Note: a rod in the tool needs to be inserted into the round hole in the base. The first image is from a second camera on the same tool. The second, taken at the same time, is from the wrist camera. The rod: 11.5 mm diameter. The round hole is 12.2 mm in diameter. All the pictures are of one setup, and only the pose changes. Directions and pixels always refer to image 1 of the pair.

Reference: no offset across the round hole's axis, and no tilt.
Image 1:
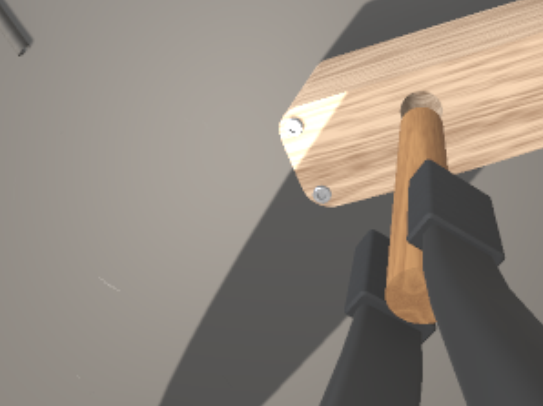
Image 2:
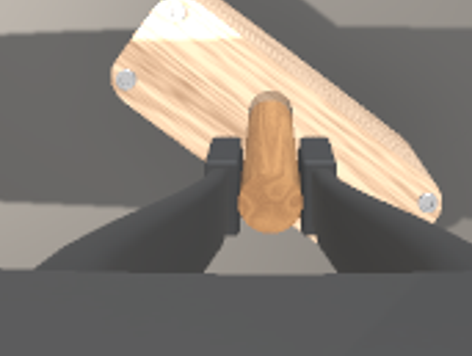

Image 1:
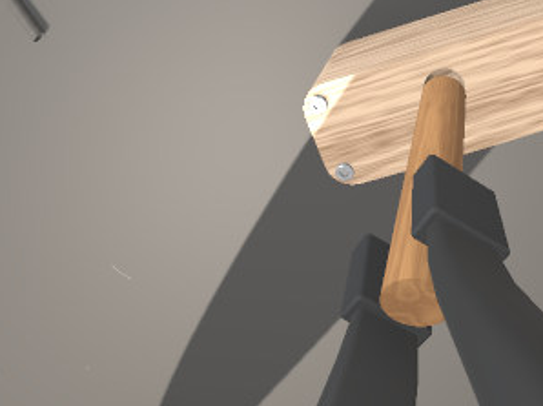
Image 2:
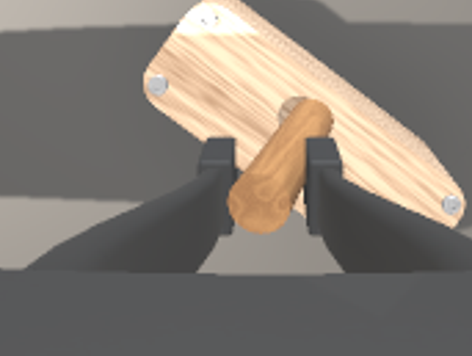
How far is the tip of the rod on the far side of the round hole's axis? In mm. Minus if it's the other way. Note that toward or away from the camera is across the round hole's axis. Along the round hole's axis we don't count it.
-4

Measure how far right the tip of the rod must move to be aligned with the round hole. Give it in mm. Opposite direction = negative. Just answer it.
0
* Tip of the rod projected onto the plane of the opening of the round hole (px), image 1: (441, 75)

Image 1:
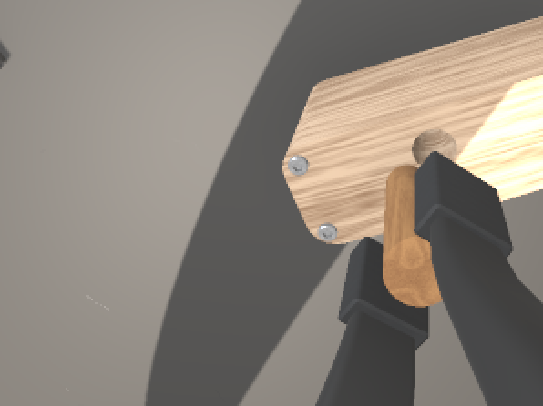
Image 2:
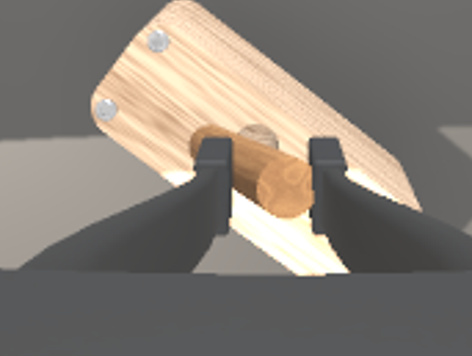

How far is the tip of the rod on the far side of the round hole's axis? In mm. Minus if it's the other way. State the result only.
8

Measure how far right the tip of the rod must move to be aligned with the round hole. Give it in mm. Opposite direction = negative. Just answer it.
8
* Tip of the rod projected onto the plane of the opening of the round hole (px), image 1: (406, 178)

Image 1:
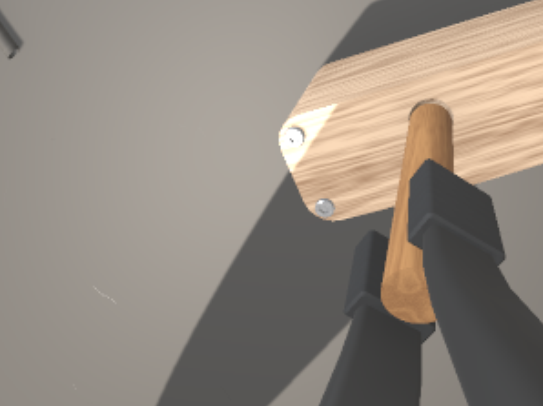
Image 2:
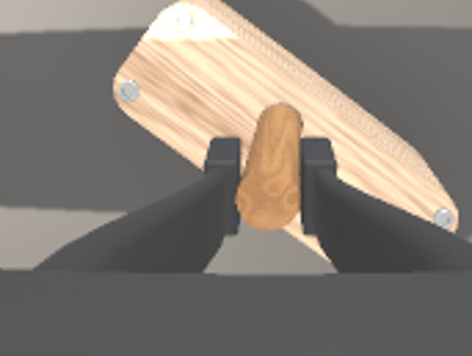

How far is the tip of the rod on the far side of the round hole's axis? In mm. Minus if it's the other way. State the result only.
0

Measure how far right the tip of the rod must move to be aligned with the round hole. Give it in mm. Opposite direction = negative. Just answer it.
0
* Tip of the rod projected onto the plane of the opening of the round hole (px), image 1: (430, 121)

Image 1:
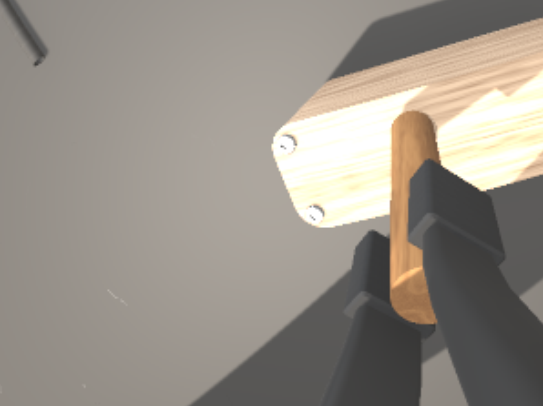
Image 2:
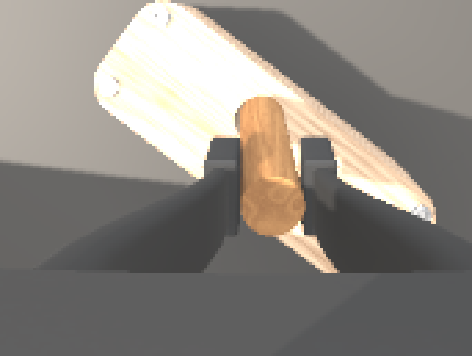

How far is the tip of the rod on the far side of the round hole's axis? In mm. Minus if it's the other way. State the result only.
-2

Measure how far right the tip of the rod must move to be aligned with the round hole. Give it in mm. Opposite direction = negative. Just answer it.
1
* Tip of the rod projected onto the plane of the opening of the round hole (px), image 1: (414, 124)

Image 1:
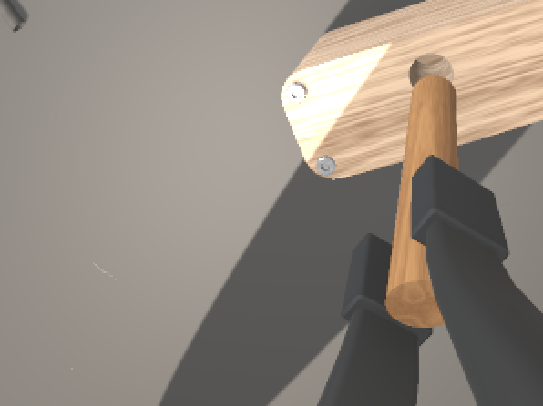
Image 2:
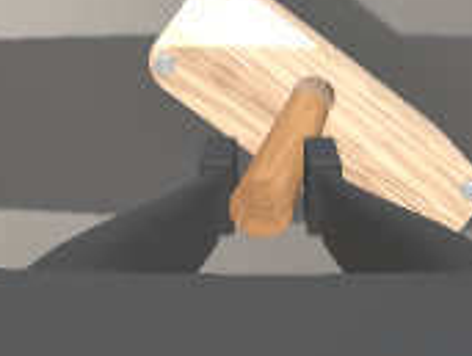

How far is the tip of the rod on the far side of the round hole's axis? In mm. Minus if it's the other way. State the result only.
3

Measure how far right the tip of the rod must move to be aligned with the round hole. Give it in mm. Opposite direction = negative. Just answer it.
0
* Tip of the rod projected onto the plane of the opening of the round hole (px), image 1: (433, 85)
